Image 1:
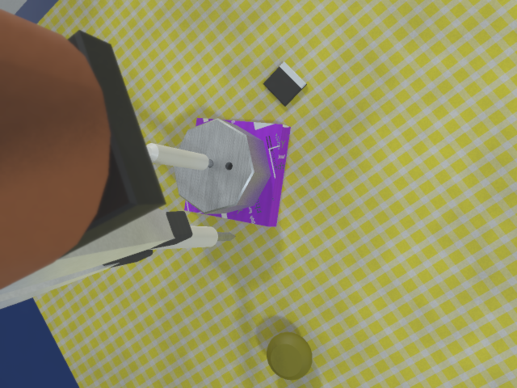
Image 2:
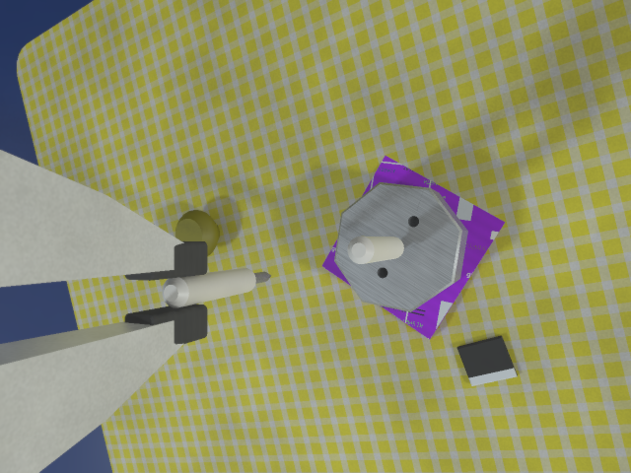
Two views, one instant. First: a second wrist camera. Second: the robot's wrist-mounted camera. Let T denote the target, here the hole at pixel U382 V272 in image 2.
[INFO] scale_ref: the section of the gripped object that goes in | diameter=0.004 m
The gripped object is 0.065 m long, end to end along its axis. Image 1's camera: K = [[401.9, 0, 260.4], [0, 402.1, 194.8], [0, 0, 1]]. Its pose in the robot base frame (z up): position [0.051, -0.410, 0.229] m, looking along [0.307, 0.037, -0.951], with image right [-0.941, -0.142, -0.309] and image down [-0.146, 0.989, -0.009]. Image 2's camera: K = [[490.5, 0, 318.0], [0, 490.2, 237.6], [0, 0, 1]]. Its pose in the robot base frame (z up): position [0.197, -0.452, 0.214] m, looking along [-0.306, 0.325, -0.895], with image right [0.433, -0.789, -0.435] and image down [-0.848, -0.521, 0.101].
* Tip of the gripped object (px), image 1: (235, 236)
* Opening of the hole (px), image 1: (228, 166)
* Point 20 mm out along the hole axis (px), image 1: (209, 162)
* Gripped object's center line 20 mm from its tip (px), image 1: (211, 236)
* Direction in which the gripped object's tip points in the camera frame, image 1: [0.44, 0.09, 0.89]
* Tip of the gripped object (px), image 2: (270, 275)
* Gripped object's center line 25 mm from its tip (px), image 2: (240, 280)
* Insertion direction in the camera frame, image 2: [0.38, 0.00, 0.92]
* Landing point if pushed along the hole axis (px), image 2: (294, 272)
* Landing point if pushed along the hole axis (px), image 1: (255, 233)
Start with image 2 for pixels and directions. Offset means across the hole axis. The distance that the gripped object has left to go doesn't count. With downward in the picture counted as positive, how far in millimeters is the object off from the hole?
-7.0 mm
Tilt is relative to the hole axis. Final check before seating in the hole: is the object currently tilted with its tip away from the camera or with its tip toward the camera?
It is tilted with its tip 3.8° away from the camera.
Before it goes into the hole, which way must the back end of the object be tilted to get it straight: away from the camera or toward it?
The back end must be tilted 3.8° away from the camera.
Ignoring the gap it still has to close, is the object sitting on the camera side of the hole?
No
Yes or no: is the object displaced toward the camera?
No
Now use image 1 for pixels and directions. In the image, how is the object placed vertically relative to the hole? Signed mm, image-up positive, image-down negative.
-35.2 mm
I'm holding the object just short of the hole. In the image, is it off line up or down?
down
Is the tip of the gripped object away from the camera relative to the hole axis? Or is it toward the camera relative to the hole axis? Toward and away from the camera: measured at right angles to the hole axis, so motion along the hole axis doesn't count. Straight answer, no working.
Toward
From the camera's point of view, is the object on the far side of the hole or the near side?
The near side
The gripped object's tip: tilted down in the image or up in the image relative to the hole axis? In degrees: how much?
Down, 3.5°
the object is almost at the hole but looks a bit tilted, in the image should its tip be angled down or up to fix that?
its tip should be angled up.
